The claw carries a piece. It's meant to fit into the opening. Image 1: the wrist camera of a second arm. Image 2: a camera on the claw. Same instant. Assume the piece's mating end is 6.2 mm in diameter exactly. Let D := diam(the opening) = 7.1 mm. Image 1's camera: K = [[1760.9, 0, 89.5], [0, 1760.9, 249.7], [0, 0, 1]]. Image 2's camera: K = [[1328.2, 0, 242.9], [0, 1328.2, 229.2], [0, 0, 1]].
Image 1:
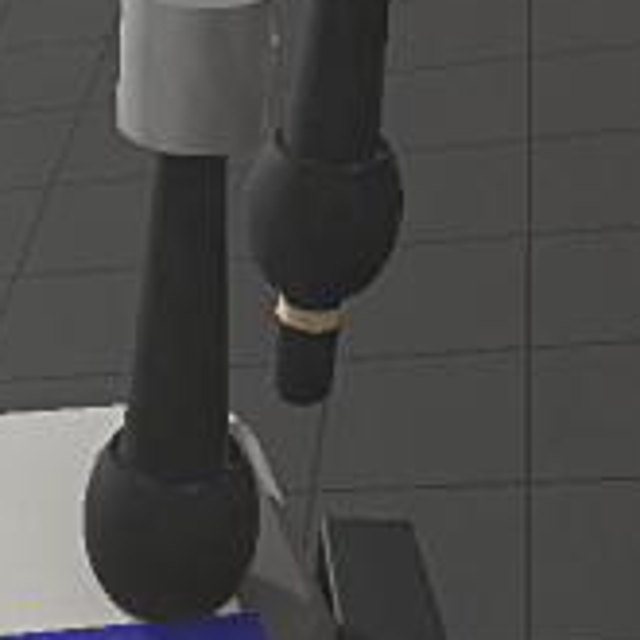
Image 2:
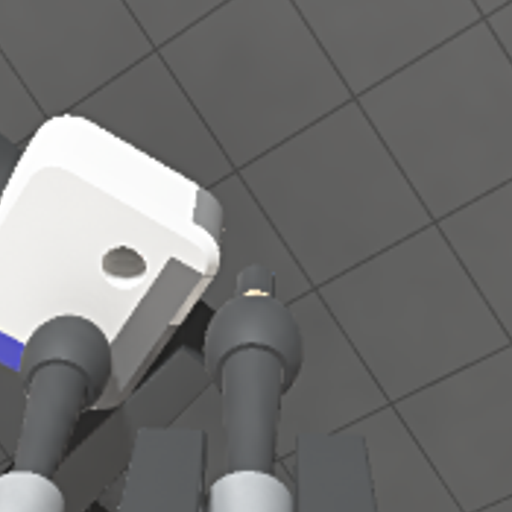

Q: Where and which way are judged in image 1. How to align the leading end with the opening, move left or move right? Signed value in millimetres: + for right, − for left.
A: -15.9

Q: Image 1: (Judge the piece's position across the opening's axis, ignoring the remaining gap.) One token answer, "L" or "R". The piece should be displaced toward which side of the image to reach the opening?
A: L

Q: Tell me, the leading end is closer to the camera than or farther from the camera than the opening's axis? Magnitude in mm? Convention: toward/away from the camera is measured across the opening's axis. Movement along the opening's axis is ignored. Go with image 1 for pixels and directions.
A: farther, 14.7 mm

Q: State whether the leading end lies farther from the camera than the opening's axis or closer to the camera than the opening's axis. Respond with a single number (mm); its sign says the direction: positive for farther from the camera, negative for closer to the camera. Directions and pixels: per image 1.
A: 14.7

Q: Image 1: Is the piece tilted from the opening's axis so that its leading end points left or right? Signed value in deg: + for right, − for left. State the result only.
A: -2

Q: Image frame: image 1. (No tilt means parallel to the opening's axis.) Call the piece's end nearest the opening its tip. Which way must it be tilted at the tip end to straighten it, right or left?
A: right

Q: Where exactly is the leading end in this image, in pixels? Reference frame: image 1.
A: x=299, y=390

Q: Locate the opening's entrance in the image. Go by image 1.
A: x=131, y=466

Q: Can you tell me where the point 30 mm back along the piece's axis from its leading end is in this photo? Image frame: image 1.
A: x=334, y=121

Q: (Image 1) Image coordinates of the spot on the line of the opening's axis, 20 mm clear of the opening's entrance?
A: x=138, y=282

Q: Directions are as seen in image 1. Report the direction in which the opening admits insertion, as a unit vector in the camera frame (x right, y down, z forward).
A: [-0.02, 0.88, 0.48]

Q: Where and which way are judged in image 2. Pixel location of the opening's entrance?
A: x=123, y=267

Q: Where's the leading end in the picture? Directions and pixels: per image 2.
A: x=255, y=279

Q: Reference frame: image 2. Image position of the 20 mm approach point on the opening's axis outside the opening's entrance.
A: x=107, y=329

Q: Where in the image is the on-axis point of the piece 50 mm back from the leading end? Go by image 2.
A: x=249, y=470

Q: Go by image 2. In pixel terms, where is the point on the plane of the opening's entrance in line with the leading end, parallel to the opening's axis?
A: x=256, y=279

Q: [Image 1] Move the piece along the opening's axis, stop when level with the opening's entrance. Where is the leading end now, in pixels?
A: x=299, y=392

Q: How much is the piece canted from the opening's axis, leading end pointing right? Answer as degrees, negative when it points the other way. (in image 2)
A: -1

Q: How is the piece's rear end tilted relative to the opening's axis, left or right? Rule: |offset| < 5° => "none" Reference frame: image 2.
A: none
